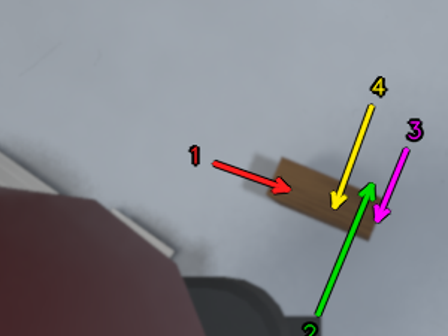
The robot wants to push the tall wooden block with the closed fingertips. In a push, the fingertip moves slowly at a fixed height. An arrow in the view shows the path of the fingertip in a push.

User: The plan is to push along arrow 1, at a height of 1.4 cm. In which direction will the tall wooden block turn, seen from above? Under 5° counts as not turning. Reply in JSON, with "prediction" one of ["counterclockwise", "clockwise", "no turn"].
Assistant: {"prediction": "no turn"}
